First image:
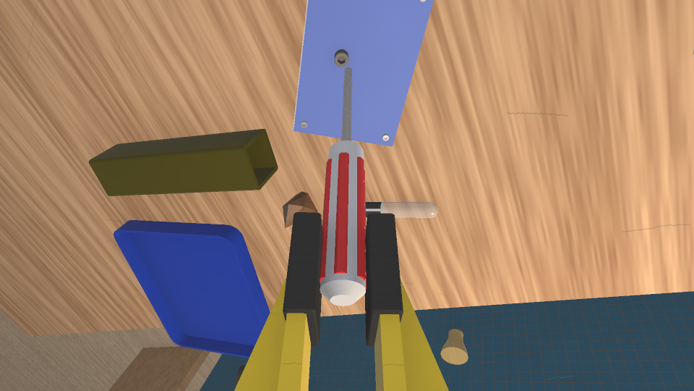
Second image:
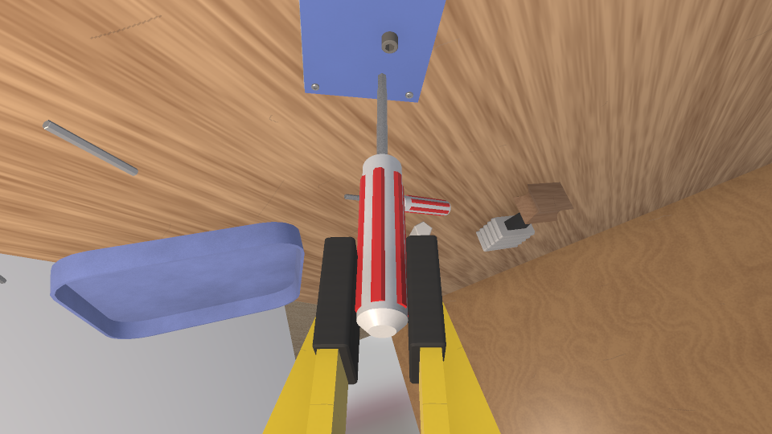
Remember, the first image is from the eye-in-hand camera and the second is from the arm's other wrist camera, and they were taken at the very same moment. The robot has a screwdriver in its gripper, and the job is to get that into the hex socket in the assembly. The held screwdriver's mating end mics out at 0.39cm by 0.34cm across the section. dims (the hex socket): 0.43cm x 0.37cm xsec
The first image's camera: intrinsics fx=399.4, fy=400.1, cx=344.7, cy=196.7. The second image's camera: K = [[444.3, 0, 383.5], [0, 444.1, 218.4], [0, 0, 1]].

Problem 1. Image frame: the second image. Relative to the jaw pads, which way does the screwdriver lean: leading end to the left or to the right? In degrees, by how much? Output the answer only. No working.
Left, 0.6°

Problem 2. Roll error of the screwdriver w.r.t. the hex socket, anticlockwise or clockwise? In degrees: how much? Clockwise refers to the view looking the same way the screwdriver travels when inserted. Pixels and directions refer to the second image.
Hard to tell from this view: probably between 0.0° and 30.0° anticlockwise. A closer look or another angle would help.

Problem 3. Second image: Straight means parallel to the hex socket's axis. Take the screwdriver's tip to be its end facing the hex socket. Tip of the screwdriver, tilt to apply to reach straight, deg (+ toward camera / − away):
13.5°

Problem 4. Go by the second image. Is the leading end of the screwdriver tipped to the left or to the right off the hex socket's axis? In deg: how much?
Left, 0.5°

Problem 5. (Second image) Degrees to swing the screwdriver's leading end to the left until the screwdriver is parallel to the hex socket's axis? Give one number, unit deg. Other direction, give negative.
-0.5

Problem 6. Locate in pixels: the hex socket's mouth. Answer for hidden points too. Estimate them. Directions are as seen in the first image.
[341, 60]

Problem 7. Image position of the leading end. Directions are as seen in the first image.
[348, 70]

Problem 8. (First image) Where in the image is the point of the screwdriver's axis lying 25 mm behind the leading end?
[347, 103]

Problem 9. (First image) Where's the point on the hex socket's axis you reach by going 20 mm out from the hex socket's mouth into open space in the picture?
[341, 74]

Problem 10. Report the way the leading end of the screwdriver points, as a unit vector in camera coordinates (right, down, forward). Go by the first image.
[0.02, -0.77, 0.64]

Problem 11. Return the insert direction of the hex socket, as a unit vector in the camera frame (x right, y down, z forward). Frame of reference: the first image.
[0.00, -0.60, 0.80]

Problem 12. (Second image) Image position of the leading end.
[382, 76]

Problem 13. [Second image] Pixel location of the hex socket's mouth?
[389, 47]

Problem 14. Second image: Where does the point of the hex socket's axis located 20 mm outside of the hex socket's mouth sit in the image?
[389, 82]

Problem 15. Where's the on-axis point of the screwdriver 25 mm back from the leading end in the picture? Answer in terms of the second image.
[382, 113]

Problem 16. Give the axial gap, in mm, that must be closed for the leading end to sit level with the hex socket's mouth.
16.2 mm

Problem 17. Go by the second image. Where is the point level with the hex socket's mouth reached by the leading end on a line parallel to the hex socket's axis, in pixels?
[382, 48]

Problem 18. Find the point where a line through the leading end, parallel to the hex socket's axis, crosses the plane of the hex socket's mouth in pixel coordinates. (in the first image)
[348, 59]
